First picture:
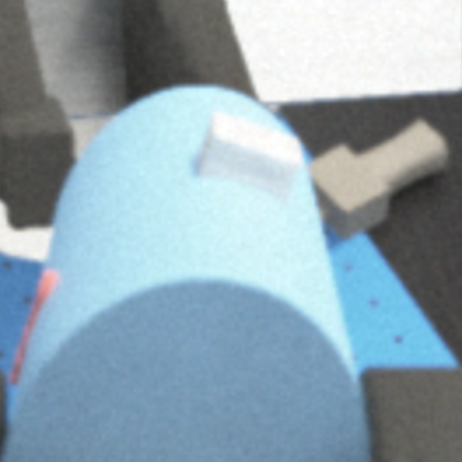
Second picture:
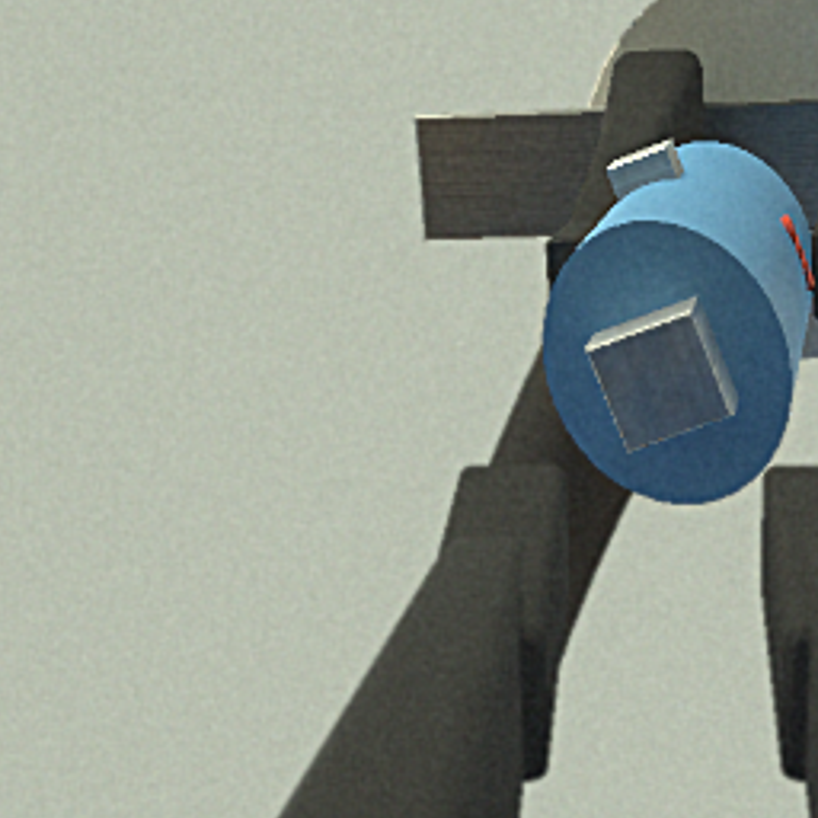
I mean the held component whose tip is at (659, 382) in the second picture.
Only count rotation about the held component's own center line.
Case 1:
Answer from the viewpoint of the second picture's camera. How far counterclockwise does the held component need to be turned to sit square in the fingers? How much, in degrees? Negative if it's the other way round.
-18.9
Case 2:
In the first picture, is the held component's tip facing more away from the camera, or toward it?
away
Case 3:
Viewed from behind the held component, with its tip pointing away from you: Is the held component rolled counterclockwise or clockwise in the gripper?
clockwise
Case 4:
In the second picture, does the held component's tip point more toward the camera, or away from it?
toward
